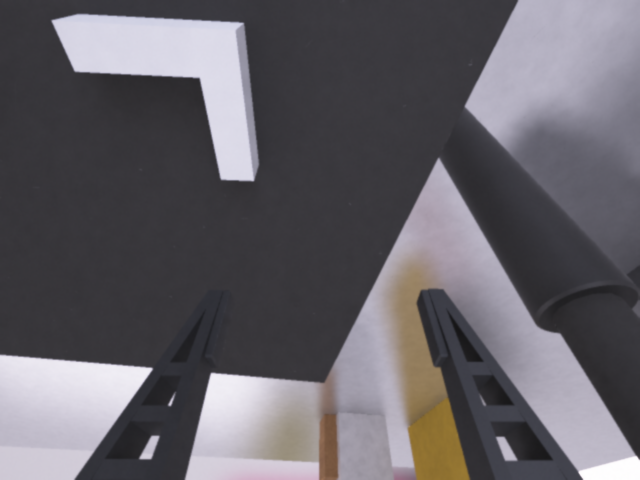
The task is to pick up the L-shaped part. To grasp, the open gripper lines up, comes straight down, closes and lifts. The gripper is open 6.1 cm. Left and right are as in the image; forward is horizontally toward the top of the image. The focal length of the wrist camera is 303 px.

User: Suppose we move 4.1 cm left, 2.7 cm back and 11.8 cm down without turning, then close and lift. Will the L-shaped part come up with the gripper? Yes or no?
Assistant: No

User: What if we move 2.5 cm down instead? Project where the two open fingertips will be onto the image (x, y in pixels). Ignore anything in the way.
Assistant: (246, 244) and (403, 243)

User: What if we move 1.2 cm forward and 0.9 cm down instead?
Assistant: (231, 250) and (420, 249)

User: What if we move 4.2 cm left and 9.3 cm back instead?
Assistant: (188, 399) and (300, 399)

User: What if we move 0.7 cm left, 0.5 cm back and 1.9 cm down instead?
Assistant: (227, 265) and (384, 264)

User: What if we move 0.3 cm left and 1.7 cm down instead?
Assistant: (233, 258) and (397, 257)

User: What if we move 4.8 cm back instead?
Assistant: (254, 362) and (393, 362)

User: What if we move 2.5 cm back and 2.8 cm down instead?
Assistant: (257, 280) and (391, 279)
